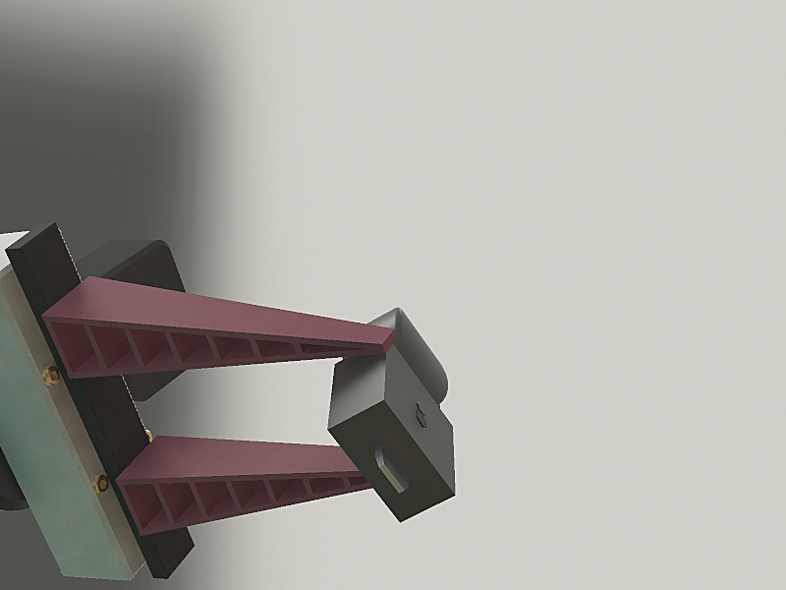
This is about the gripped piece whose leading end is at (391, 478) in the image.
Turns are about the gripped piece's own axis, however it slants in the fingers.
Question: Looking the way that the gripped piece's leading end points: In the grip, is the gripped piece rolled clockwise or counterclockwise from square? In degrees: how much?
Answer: Clockwise, 16 deg
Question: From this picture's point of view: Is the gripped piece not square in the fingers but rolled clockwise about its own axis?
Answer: No
